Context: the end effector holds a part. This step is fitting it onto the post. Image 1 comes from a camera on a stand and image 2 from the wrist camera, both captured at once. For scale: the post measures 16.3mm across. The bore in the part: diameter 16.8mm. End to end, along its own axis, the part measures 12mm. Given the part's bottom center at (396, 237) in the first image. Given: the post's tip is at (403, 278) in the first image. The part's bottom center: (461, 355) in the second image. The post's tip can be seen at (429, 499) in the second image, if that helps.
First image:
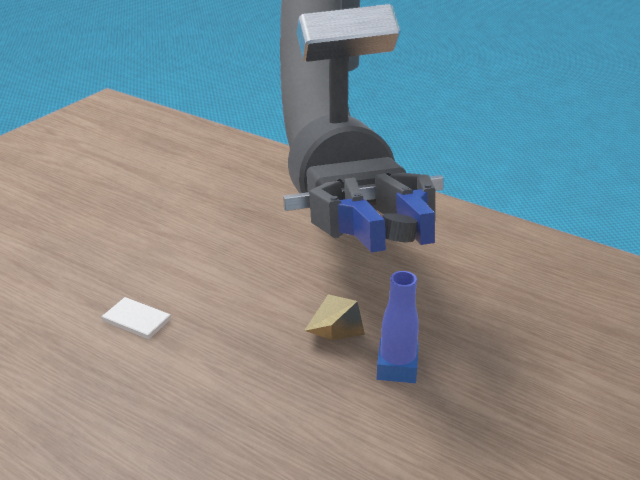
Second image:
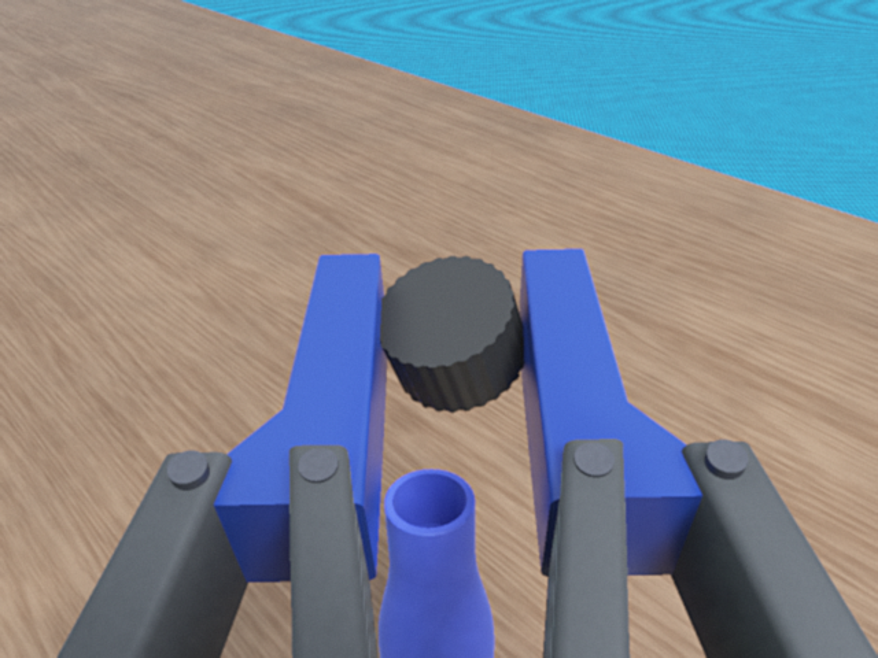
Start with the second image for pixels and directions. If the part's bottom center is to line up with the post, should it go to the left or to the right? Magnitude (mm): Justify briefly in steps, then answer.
Bottom at (461, 355), post at (429, 499)
Gap along the axis ≈ 31.8 mm
Pushed straight on, it lands at (463, 499)
Its miss has a component of 33.9 px to the right
Scale that way ≈ 5.6 px/mm
Offset = 33.9 / 5.6 = 6.1 mm
Answer: 6.1 mm left

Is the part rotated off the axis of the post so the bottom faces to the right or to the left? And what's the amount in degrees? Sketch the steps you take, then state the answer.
Bottom at (461, 355)
10 mm back along its center line: (445, 315)
If it were straight, that would be at (460, 301)
The difference has a component of 15.3 px to the left
At about 6.72 px/mm, that's 15.3 / 6.72 = 2.3 mm
Its top leans asin(2.3 / 10) = 13° that way, so its bottom points to the right
Answer: 13° right

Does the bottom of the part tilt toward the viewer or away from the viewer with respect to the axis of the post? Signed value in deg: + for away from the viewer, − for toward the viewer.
+16
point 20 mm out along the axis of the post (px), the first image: (405, 252)
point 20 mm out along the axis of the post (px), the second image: (425, 413)
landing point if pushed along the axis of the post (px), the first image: (394, 279)
